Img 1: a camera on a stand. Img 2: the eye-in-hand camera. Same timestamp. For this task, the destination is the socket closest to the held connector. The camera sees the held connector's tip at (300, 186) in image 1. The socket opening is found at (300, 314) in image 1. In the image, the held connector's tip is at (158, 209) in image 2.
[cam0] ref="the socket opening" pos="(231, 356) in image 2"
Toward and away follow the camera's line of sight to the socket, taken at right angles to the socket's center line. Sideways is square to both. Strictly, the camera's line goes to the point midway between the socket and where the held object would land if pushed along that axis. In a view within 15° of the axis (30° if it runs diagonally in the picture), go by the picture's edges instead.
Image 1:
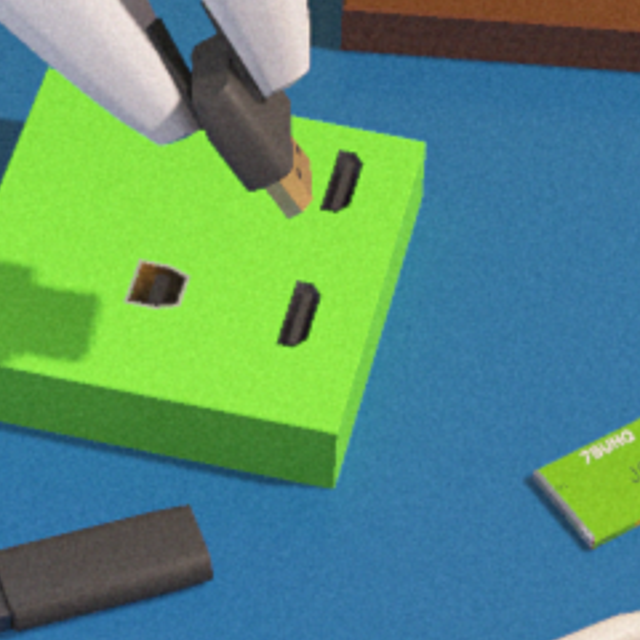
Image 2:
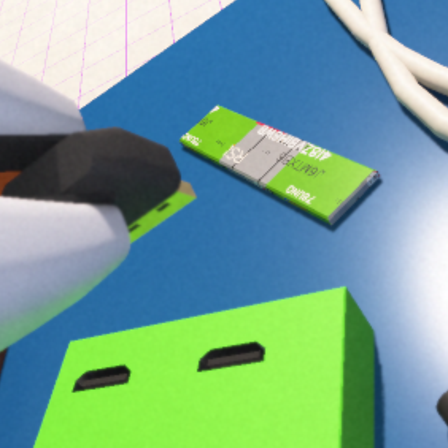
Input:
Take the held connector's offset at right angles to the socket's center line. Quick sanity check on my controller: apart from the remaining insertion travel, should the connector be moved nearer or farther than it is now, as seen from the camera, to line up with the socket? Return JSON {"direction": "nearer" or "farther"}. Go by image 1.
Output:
{"direction": "farther"}
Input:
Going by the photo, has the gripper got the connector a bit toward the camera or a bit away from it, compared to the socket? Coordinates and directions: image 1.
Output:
A bit toward the camera, 7.1 mm.
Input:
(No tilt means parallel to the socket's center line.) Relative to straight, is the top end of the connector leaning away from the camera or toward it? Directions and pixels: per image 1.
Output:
It leans 8.9 degrees away from the camera.
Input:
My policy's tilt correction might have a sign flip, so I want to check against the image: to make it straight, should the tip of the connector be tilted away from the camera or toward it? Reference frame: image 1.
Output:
The tip should be tilted away from the camera.
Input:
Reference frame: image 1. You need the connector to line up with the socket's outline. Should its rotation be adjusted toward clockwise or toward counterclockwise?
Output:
It should be adjusted toward clockwise.
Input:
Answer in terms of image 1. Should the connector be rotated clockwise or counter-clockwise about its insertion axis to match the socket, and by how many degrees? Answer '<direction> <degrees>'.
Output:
clockwise 18.2
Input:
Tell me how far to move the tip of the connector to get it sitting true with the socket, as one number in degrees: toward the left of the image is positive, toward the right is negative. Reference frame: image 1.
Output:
32.2°
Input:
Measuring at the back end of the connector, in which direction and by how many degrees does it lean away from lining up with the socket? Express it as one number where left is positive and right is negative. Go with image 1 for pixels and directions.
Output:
+32.2°
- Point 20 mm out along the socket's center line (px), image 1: (303, 233)
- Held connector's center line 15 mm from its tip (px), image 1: (249, 119)
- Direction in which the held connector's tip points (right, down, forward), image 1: [0.47, 0.65, 0.60]
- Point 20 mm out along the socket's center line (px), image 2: (178, 292)
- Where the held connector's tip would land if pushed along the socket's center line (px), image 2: (265, 346)
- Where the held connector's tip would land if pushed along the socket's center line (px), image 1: (294, 347)
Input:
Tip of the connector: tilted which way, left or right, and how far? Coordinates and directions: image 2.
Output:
20.8° to the right
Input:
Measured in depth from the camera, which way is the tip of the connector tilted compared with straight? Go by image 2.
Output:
Away from the camera
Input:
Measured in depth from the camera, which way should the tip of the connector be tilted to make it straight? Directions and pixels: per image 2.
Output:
Toward the camera
